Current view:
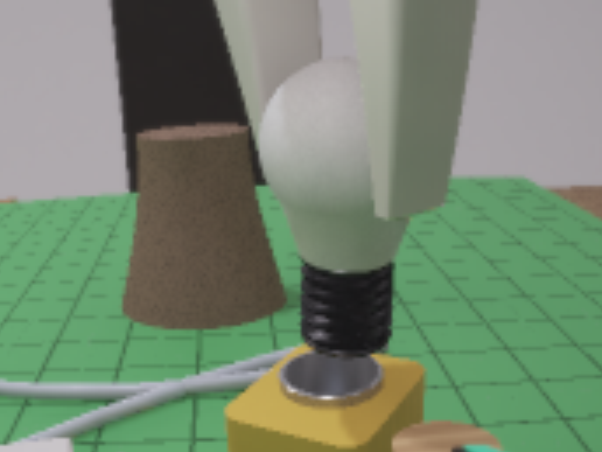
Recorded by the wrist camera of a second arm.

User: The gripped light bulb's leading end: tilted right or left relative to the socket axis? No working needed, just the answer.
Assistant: left
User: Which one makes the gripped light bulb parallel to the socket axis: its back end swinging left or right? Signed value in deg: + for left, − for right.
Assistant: 3.1
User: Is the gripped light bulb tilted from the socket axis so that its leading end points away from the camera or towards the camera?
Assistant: away
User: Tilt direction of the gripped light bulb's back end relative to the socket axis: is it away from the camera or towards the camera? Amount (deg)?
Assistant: 6.1 degrees towards
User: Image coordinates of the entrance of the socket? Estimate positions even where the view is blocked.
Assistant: [331, 371]
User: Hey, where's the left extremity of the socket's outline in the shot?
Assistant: [283, 372]
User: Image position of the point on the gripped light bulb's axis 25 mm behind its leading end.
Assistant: [347, 253]
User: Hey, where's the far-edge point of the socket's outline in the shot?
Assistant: [330, 350]
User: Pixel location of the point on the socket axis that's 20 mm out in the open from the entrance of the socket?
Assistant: [328, 305]
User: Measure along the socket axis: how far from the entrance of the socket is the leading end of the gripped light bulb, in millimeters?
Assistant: 10.3 mm
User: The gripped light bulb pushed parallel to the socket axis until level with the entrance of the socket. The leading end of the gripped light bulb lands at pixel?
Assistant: [346, 368]
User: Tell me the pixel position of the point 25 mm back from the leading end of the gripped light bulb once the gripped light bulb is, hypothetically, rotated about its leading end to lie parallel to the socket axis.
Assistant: [342, 249]
